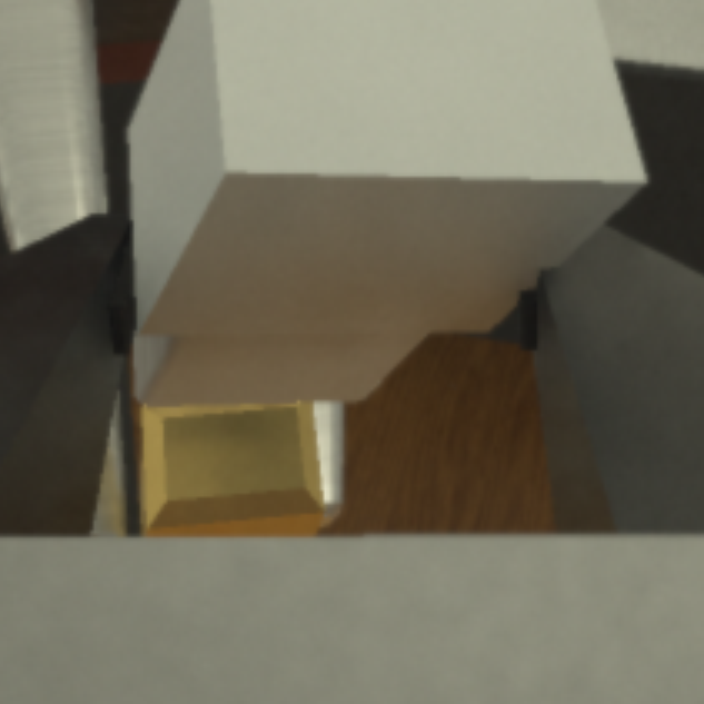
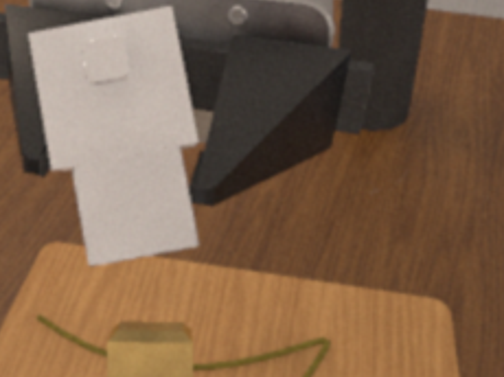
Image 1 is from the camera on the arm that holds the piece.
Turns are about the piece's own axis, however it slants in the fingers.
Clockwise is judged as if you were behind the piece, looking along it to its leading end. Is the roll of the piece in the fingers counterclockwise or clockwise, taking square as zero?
Counterclockwise
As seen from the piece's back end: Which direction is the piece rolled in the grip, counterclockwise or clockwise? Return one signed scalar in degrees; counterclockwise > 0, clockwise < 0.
7.7
